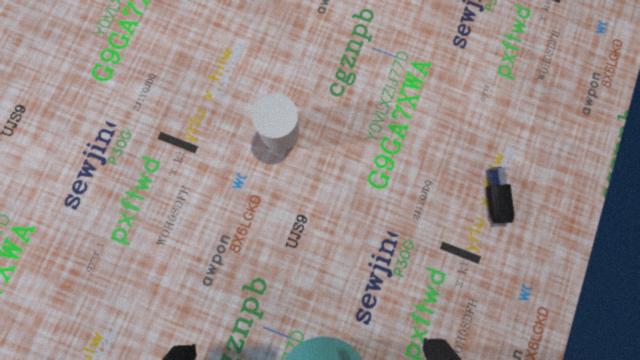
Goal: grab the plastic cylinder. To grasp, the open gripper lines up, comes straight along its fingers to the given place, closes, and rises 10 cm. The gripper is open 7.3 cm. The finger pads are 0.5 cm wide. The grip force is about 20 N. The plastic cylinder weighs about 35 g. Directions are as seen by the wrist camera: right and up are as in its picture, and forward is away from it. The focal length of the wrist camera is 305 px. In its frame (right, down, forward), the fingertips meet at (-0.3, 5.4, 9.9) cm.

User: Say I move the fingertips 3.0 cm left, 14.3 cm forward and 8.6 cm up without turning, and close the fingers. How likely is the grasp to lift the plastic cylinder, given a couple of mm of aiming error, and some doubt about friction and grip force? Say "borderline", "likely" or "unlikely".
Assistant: borderline

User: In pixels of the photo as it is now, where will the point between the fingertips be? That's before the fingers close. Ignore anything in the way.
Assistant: (278, 139)

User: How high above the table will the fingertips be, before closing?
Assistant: 2.4 cm

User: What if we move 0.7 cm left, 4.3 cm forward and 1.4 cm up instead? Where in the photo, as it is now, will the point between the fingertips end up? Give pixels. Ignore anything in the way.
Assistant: (298, 265)

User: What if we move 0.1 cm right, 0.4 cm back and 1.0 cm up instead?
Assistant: (313, 320)
